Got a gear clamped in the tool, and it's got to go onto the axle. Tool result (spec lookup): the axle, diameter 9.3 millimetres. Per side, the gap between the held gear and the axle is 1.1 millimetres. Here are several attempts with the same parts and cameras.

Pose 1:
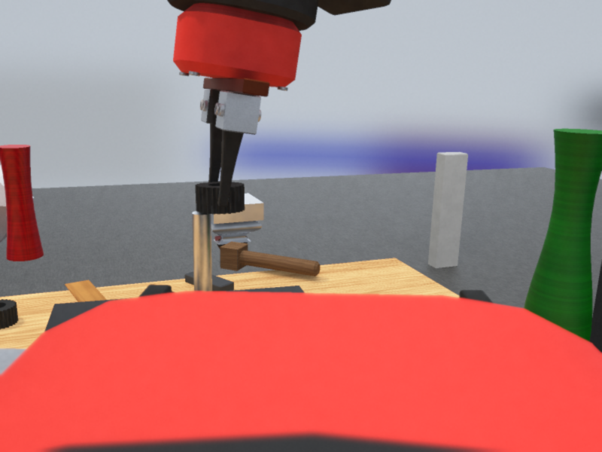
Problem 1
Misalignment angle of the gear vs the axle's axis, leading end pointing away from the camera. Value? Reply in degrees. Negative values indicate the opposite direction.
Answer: -3.1
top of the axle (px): [201, 212]
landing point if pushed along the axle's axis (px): [220, 211]
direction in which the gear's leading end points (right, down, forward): [0.00, 0.98, 0.20]

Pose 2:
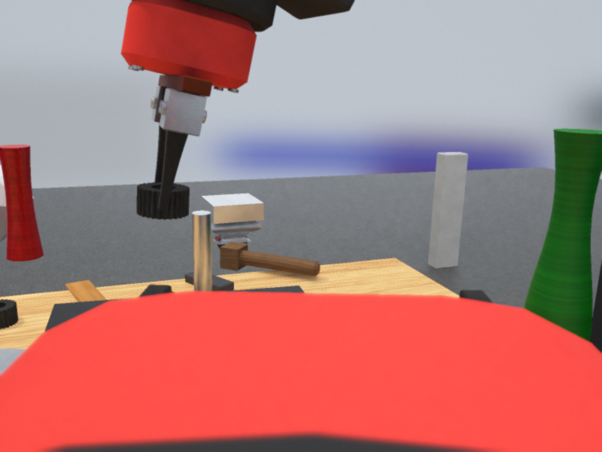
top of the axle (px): [201, 212]
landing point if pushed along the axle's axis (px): [163, 217]
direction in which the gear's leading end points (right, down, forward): [-0.08, 0.97, 0.25]

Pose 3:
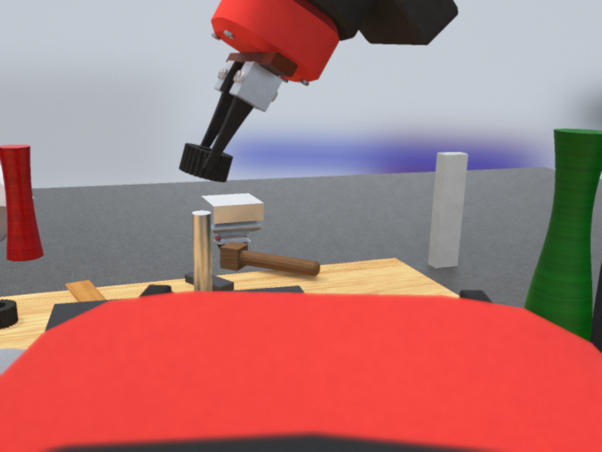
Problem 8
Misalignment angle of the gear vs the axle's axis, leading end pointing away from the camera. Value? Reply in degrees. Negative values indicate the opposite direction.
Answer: -1.1
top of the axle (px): [201, 212]
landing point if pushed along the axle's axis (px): [203, 210]
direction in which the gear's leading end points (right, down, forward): [-0.29, 0.94, 0.18]

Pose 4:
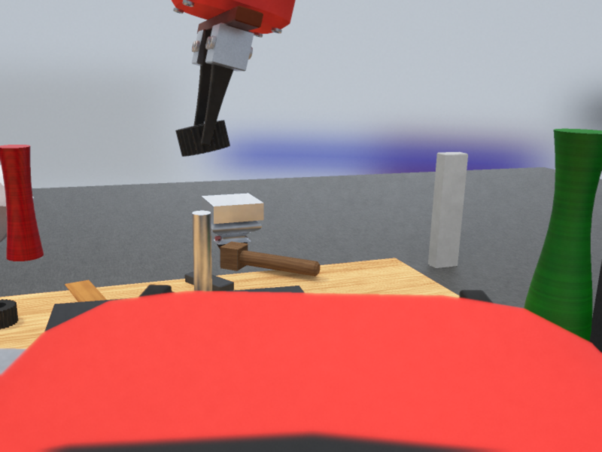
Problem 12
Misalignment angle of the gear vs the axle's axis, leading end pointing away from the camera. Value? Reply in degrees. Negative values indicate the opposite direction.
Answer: -3.0
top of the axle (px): [201, 212]
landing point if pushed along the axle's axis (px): [207, 210]
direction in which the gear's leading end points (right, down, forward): [0.20, 0.95, 0.23]

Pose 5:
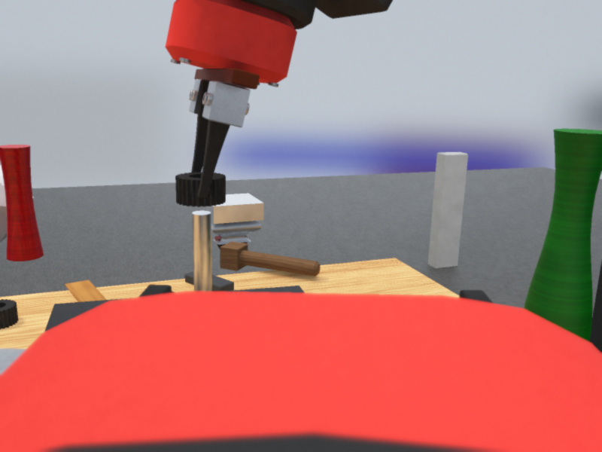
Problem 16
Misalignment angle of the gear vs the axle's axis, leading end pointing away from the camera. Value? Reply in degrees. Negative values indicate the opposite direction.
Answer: 0.0
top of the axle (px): [201, 212]
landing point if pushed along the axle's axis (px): [201, 212]
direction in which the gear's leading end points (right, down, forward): [-0.02, 0.97, 0.25]
